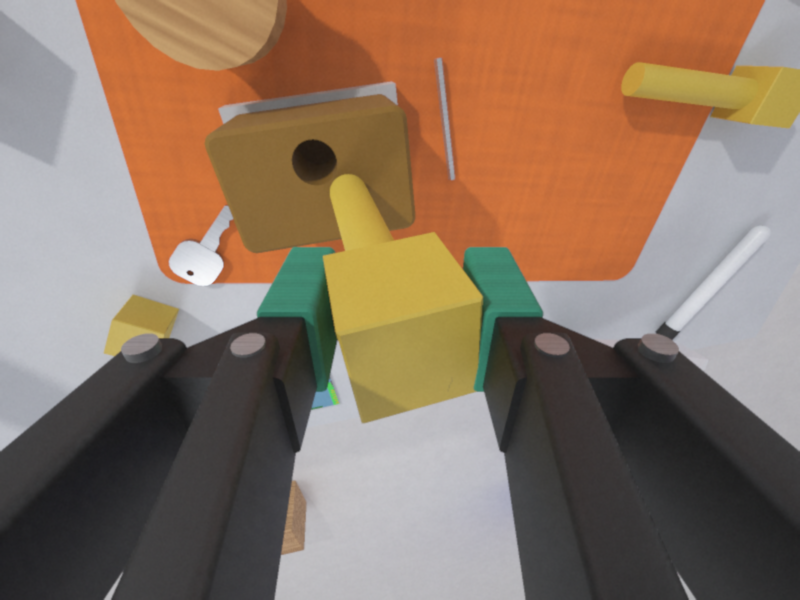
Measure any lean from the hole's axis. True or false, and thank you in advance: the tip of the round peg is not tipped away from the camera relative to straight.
True
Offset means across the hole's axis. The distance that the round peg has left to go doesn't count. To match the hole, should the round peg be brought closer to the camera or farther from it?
Closer
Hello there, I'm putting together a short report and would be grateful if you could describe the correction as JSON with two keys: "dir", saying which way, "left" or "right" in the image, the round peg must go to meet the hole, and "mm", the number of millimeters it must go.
{"dir": "left", "mm": 12}
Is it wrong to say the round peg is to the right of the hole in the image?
No
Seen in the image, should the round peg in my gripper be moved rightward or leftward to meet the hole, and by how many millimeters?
Leftward, 12 mm
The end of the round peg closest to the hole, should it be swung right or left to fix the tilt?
It should be swung right.
